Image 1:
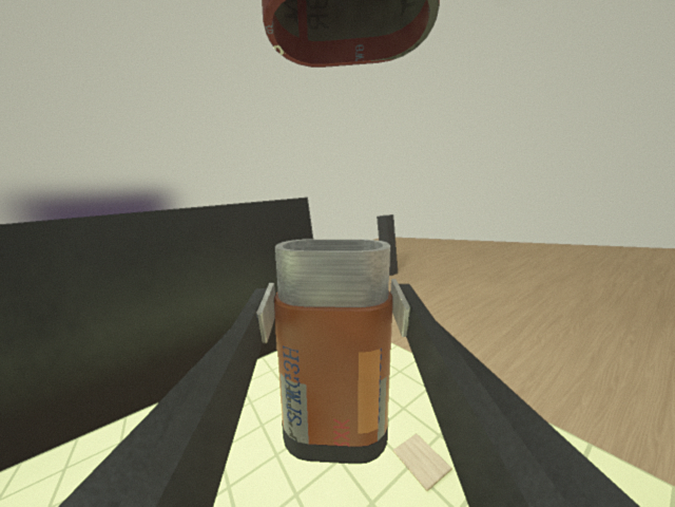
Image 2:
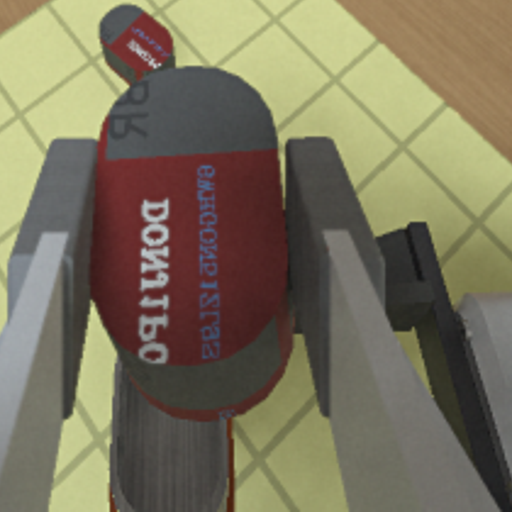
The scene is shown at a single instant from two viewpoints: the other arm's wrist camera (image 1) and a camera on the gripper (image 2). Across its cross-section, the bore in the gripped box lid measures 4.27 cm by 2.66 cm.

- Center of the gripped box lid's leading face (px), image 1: [349, 31]
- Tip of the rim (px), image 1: [332, 244]
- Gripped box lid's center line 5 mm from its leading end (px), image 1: [349, 12]
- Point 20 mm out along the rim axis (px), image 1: [332, 188]
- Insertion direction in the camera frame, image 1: [0.01, 0.98, 0.21]
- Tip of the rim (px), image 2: [169, 416]
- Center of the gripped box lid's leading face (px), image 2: [205, 266]
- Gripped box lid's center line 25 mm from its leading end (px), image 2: [189, 208]
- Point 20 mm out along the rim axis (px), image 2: [165, 385]
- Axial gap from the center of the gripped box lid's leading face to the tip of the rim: 62.4 mm
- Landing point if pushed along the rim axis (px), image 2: [208, 382]
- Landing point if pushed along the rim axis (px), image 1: [349, 249]
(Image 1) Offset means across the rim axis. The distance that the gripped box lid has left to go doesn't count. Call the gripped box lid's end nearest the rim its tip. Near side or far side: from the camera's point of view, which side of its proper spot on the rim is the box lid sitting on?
Near side
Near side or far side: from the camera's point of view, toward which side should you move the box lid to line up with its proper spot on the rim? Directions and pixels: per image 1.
Far side
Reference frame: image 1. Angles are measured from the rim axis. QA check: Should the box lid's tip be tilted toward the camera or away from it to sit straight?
The tip should be tilted 5.3° away from the camera.
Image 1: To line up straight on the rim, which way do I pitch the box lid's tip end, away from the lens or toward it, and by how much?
Away from the lens, 5.3°
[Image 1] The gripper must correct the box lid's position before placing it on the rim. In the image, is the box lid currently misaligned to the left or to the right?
To the right
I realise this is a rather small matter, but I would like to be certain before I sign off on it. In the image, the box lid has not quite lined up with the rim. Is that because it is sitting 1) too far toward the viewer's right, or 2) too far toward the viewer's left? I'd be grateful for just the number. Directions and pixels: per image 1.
1
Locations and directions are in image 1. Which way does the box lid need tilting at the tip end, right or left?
Left
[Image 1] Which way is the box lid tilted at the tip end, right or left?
Right
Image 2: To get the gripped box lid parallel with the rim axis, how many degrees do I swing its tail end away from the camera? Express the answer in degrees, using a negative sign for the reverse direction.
1.4
